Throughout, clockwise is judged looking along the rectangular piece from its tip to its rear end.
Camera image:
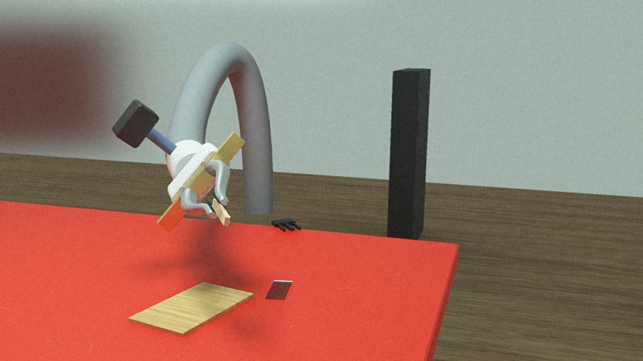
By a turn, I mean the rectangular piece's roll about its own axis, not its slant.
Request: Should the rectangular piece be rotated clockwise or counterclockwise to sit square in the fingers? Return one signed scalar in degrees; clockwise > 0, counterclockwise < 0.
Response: +29
